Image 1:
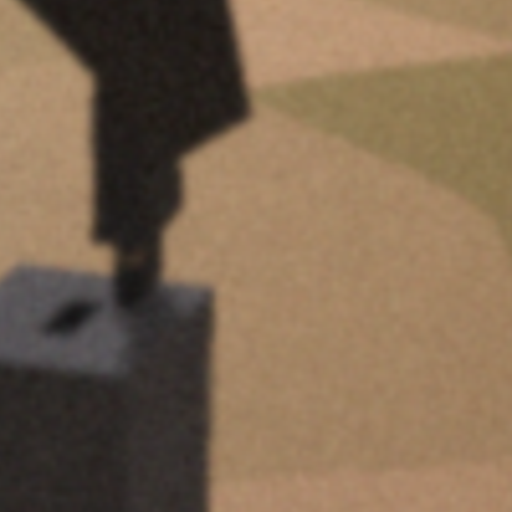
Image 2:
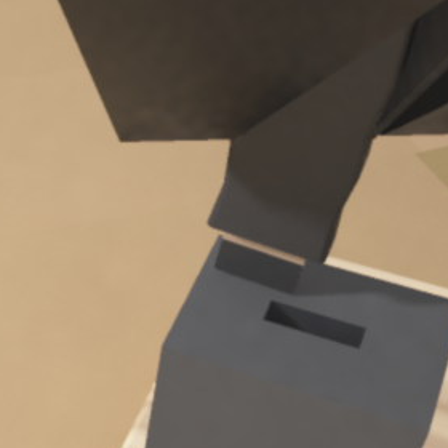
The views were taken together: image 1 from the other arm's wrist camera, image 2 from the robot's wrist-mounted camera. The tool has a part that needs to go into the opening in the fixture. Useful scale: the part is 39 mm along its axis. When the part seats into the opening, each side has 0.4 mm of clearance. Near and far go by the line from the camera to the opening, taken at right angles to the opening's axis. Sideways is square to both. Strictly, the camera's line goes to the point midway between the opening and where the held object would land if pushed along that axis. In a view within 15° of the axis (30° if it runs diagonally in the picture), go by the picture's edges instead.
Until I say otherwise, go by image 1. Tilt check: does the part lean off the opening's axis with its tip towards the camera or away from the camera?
Away
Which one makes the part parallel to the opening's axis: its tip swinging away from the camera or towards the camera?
Towards
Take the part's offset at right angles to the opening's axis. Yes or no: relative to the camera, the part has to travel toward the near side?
Yes
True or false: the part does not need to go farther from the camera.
True
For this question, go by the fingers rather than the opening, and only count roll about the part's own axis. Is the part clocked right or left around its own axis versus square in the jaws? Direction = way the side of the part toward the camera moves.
Left
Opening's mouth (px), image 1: (71, 317)
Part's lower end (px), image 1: (138, 292)
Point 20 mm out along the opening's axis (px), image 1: (74, 19)
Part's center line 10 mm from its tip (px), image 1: (138, 151)
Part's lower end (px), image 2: (254, 275)
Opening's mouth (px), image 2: (314, 323)
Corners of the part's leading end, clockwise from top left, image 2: (219, 256), (296, 283), (291, 295), (213, 268)
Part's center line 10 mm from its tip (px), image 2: (289, 175)
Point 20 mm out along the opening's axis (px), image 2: (382, 97)
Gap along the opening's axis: 0 mm
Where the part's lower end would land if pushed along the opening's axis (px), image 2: (254, 279)
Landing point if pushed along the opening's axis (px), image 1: (138, 297)
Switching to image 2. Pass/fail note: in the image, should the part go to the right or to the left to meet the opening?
To the right
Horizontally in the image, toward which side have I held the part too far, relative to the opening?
The left.
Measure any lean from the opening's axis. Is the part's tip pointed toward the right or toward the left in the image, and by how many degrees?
Toward the left, 4°
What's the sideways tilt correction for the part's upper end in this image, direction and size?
Left, 4°
